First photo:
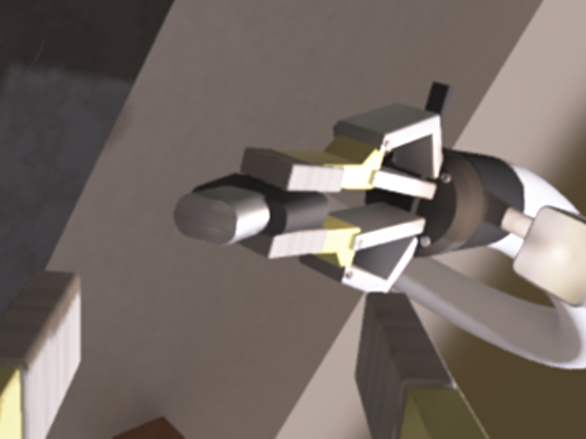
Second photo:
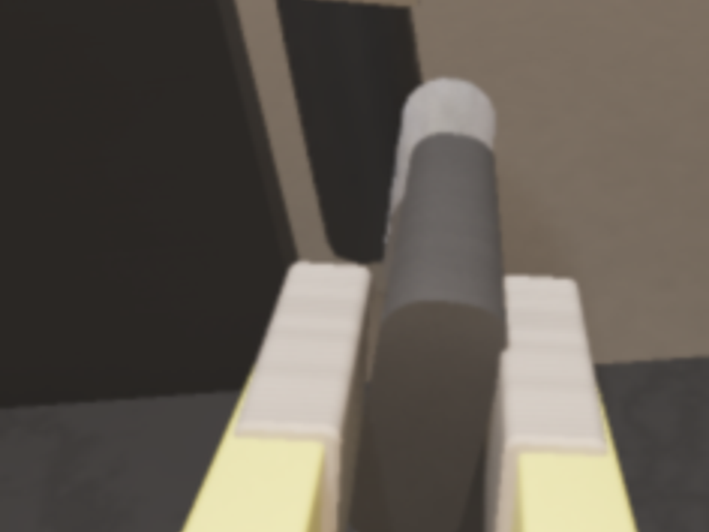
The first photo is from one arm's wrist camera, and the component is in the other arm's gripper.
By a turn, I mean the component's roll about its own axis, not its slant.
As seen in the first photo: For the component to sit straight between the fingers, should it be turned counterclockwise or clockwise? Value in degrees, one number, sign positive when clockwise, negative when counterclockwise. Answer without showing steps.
6
